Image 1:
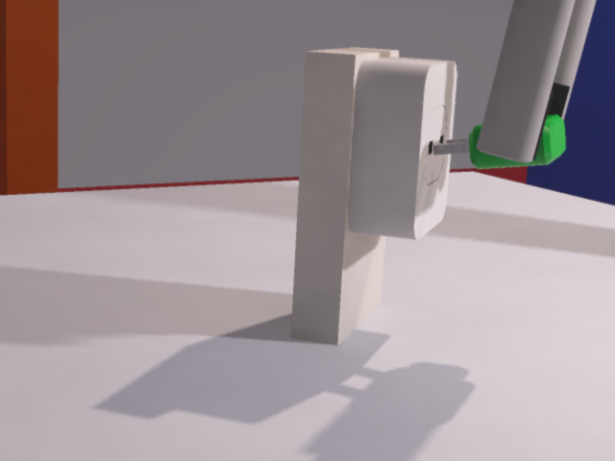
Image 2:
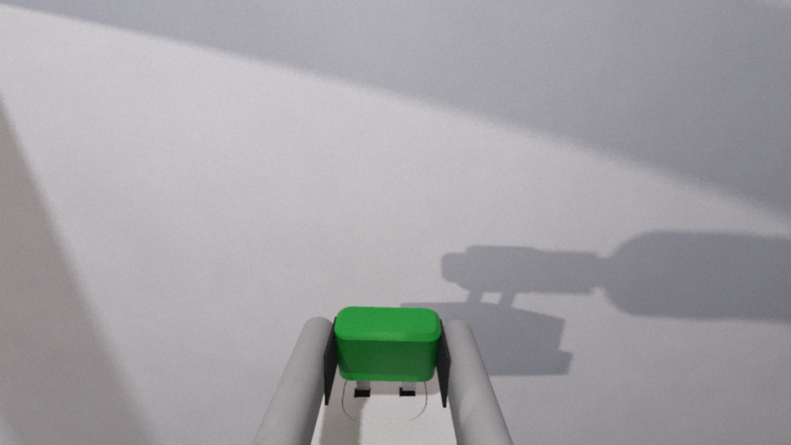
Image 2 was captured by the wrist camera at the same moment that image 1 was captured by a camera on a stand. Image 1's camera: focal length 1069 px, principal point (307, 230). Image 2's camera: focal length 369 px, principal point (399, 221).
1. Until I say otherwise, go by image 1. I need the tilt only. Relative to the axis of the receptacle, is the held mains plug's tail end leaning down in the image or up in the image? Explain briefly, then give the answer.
Leading end at (441, 146)
30 mm back along its center line: (512, 141)
If it were straight, that would be at (512, 153)
The difference has a component of 11.7 px up in the image
At about 2.41 px/mm, that's 11.7 / 2.41 = 4.9 mm
Its tail end leans asin(4.9 / 30) = 9° that way, so its leading end points down in the image
=> up
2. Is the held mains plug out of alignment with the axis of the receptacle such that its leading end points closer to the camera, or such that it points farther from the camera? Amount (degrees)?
farther, 4°
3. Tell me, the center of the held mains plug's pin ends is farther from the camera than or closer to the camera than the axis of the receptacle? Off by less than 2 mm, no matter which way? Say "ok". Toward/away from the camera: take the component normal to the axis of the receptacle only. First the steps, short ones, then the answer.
Image 1: leading end at (441, 146), receptacle at (436, 144)
Image 2: leading end at (386, 386), receptacle at (384, 391)
Let g be the gap along the axis, d the offset away from image 1's camera, and s the offset downward in image 1
s ≈ 0.7 mm
In image 1 it looks 2.5 mm out along the axis: 0.98 g + 0.2 d = 2.5
In image 2 it looks 0.8 mm across the axis (right is positive): -0.98 d + 0.18 s = 0.8
Solving: g = 2.7 mm, d = -0.7 mm
=> ok
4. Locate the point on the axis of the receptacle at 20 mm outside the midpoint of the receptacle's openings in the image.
(482, 149)
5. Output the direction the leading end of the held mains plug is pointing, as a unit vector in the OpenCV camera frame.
[-0.92, 0.04, 0.38]
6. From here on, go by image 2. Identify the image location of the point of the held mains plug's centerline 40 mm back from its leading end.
(387, 333)
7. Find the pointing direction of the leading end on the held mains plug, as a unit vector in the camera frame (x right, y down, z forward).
[-0.04, 0.82, 0.57]
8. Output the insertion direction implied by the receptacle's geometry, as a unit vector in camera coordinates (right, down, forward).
[0.01, 0.91, 0.42]
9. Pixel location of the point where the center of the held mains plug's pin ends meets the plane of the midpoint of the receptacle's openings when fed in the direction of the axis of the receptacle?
(386, 390)
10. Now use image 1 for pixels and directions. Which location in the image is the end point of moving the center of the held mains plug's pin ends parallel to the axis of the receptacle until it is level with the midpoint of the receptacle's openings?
(435, 146)
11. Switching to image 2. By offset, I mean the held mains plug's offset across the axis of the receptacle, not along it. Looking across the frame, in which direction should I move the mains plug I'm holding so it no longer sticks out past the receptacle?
To the left.
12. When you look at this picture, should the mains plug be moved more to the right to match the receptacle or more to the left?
left
